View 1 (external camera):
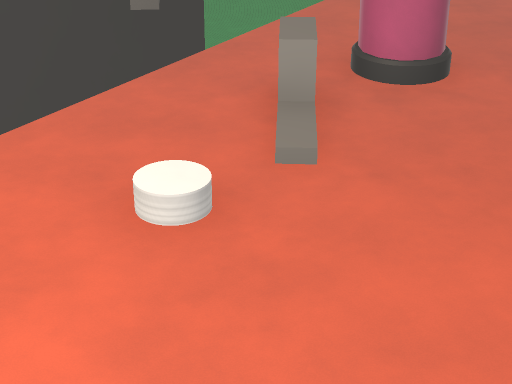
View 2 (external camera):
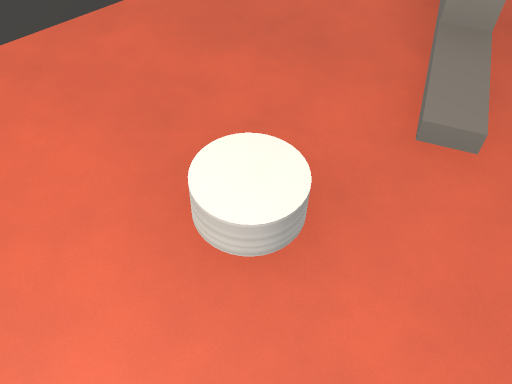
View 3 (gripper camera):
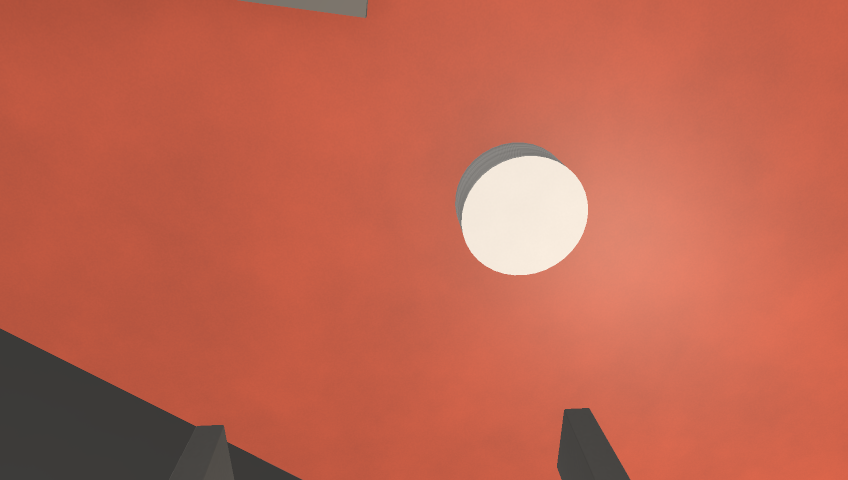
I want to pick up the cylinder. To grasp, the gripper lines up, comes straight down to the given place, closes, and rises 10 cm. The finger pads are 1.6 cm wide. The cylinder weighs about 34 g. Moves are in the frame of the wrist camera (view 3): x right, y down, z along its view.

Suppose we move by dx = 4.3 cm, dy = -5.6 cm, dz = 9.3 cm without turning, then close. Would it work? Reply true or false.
true

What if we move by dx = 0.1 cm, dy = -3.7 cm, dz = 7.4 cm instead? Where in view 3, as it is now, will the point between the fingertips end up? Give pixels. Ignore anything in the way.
[412, 258]

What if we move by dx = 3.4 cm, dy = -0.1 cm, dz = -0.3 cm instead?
[563, 449]
